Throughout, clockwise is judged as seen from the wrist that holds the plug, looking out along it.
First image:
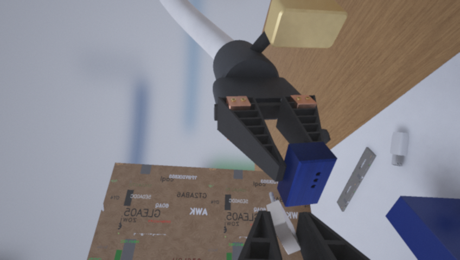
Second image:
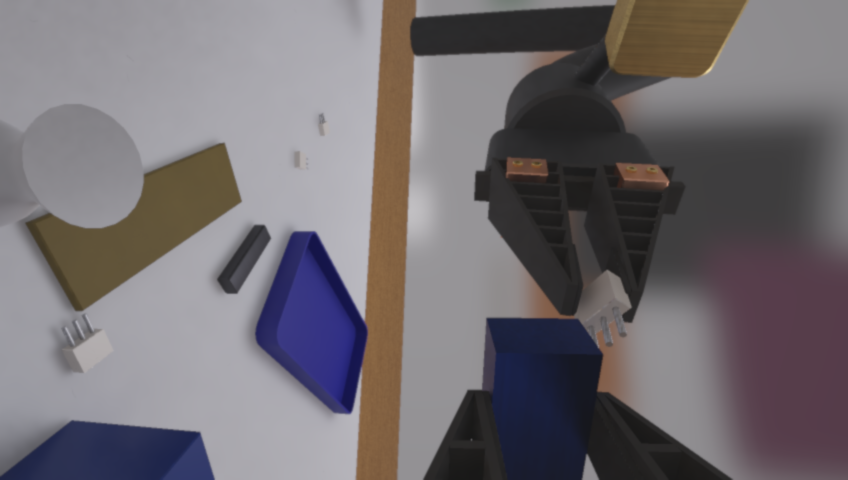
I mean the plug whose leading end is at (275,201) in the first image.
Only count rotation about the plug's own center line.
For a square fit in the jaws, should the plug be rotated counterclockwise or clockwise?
clockwise
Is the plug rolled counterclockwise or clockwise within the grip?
counterclockwise
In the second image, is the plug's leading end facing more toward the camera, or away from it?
toward
